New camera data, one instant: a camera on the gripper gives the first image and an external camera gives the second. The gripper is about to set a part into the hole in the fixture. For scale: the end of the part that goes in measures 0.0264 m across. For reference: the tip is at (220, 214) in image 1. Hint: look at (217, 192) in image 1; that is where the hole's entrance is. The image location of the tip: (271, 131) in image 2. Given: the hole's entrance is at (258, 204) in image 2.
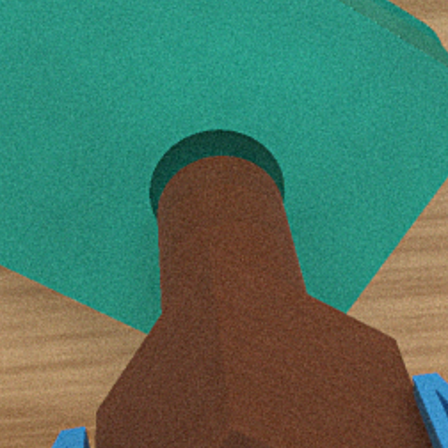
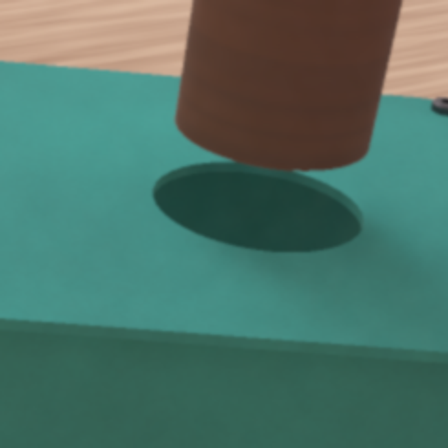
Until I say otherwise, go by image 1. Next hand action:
It's lined up and straight, so slide it straight in.
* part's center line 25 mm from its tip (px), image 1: (229, 270)
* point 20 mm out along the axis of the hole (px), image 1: (223, 234)
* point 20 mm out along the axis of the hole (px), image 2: (284, 63)
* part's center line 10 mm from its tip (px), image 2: (285, 58)
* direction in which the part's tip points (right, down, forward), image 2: [-0.09, 0.81, 0.58]
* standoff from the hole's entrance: 10.7 mm
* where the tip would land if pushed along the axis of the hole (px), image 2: (258, 204)
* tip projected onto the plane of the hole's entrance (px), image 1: (217, 192)
